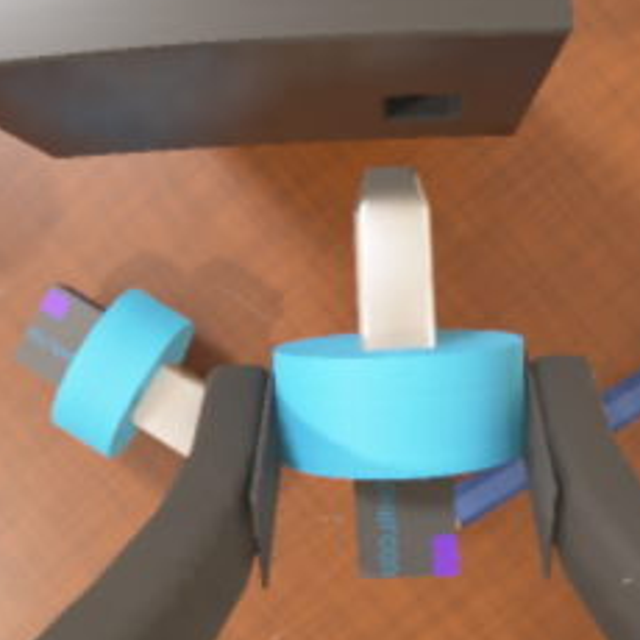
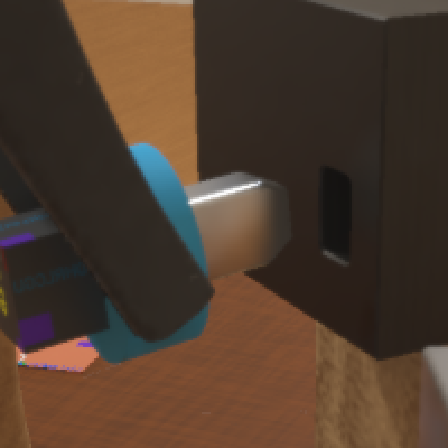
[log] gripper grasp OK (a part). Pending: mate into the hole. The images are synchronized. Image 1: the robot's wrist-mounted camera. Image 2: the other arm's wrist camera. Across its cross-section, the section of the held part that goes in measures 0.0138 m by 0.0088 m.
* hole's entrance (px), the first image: (423, 108)
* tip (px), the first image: (390, 169)
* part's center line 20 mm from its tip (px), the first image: (397, 335)
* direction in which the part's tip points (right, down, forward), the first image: [-0.05, -0.99, -0.15]
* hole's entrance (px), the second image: (334, 215)
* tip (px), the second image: (281, 210)
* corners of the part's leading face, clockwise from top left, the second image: (270, 180), (287, 188), (292, 240), (275, 230)
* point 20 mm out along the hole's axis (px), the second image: (223, 234)
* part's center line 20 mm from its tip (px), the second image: (170, 241)
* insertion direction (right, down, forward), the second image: [0.88, -0.20, 0.44]
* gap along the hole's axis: 7.4 mm
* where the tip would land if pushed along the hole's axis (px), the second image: (321, 203)
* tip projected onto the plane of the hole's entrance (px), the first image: (387, 108)
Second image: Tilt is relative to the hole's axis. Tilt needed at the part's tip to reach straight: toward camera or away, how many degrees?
Away, 1.6°
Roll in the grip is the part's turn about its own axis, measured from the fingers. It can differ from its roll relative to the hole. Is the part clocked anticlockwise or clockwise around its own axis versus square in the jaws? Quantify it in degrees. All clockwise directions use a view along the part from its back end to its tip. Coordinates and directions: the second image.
0.1° clockwise
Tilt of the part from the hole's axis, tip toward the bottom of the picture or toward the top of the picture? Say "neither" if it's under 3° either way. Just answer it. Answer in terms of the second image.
up
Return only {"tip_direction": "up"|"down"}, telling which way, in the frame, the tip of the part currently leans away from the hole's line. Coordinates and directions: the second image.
{"tip_direction": "up"}
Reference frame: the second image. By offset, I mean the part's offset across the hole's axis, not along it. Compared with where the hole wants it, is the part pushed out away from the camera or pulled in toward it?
Pushed out
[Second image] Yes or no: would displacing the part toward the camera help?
Yes
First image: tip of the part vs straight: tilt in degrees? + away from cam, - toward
-5.9°
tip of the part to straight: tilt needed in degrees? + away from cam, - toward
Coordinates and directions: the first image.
+5.9°
